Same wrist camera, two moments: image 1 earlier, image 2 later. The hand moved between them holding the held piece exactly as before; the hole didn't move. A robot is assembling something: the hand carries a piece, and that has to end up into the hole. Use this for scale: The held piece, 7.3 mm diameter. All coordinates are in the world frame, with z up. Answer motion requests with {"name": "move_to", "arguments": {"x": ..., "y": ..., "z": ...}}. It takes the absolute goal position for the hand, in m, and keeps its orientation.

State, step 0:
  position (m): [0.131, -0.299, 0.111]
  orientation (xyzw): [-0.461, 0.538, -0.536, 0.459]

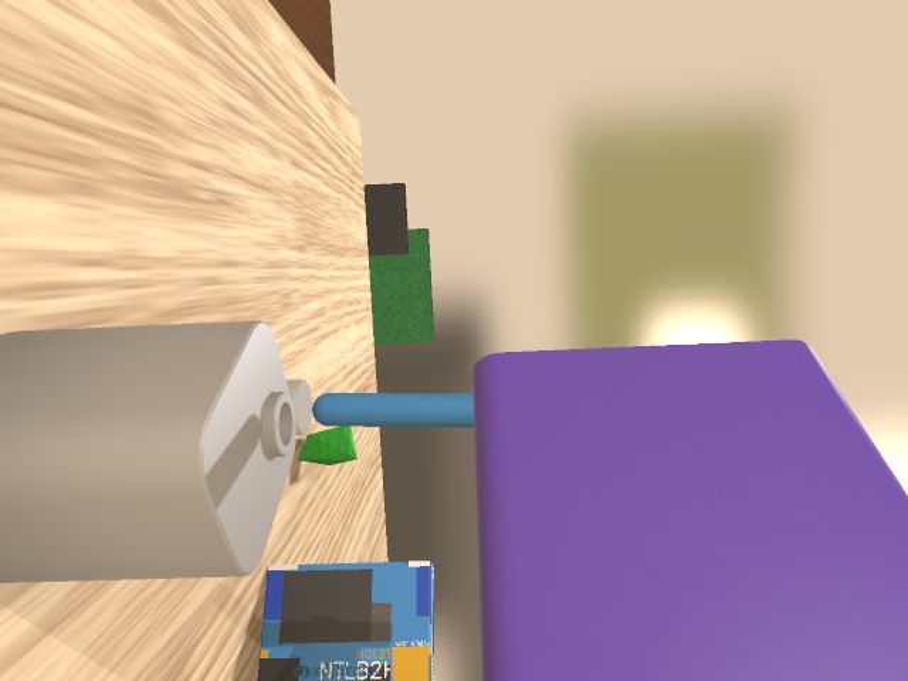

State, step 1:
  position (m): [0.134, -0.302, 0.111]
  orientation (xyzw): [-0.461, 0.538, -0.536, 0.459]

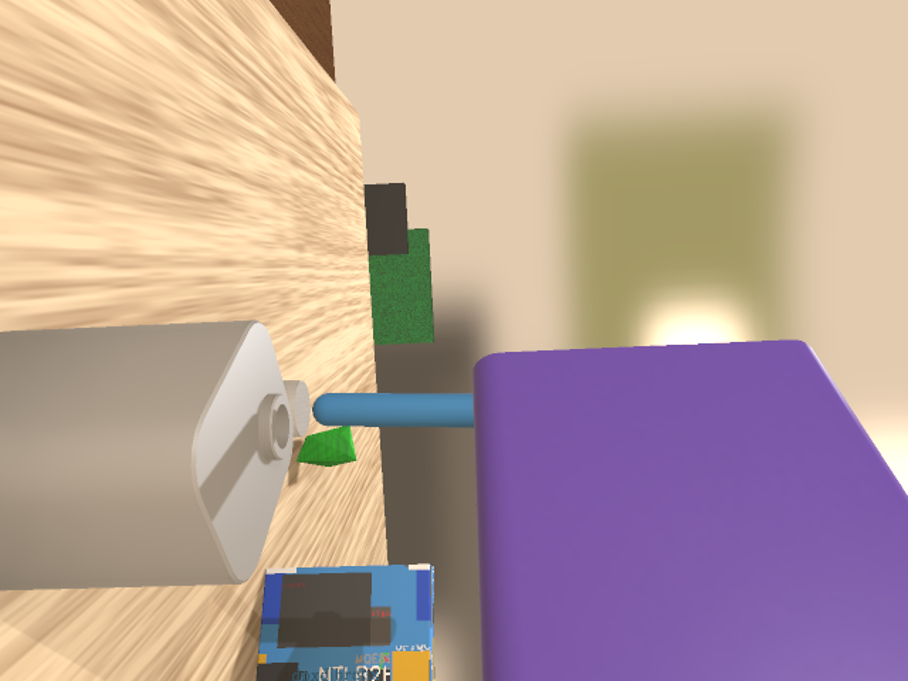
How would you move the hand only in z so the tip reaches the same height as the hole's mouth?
{"name": "move_to", "arguments": {"x": 0.134, "y": -0.302, "z": 0.104}}

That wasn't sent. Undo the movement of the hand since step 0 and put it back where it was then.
{"name": "move_to", "arguments": {"x": 0.131, "y": -0.299, "z": 0.111}}
